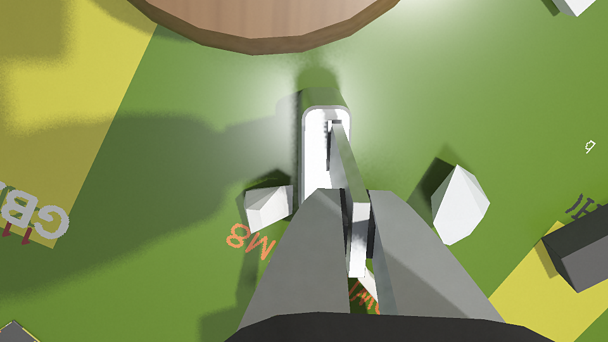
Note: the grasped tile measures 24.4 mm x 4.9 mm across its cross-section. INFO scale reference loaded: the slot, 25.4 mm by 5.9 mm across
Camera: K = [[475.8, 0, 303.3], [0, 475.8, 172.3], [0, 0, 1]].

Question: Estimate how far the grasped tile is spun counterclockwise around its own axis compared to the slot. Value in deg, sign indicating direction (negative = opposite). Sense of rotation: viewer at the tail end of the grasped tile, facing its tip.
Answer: -1

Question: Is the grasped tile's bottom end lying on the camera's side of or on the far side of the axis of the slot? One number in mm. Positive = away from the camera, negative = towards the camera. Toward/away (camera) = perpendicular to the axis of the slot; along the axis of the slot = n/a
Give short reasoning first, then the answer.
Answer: Tip at [335, 149], slot at [333, 145]
Gap along the axis ≈ 7.0 mm
Pushed straight in, it lands at [333, 143]
Its miss has a component of 1.8 px towards the camera
Scale that way ≈ 1.94 px/mm
Offset = 1.8 / 1.94 = 0.9 mm
Answer: -0.9

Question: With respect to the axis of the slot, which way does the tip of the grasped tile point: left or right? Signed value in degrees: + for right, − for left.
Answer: 1

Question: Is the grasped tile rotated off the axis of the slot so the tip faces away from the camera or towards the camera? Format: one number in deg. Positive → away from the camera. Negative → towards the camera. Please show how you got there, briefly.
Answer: If it were straight, the grasped tile would be seen about 22° from end-on
It's seen about 18° from end-on
Its tail end leans 22 - 18 = 4° towards the camera, so its tip points away from the camera
Answer: 4

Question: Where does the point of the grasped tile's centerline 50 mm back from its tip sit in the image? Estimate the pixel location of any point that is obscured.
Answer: [345, 189]

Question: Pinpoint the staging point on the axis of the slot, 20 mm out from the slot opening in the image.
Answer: [339, 161]

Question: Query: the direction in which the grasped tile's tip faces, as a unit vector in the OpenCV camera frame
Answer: [-0.01, -0.34, 0.94]

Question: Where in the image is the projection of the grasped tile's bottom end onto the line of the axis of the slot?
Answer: [335, 150]
